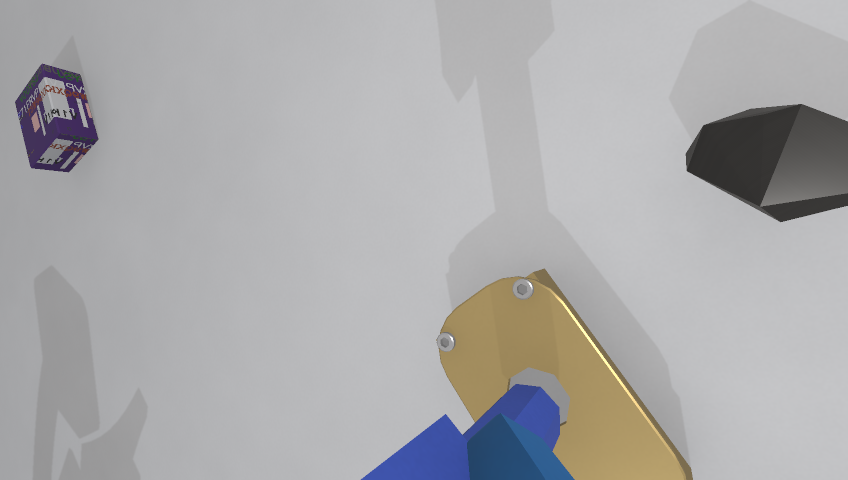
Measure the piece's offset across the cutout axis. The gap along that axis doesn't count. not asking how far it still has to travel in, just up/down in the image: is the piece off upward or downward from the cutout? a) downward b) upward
a
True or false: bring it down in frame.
False
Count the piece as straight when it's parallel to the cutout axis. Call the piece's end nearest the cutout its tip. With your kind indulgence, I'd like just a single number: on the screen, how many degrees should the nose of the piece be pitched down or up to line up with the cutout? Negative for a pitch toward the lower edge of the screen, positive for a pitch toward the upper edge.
+4°
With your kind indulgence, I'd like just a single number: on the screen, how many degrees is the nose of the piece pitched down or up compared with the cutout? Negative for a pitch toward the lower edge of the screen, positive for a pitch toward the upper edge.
-4°
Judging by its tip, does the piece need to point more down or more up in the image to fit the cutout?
up
